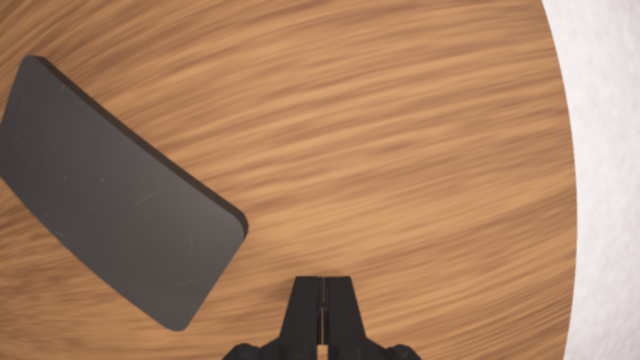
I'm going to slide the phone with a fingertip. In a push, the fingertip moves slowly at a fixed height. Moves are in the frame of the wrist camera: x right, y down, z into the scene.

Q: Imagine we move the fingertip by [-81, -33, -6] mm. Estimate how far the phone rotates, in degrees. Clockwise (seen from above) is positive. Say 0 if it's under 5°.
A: 0
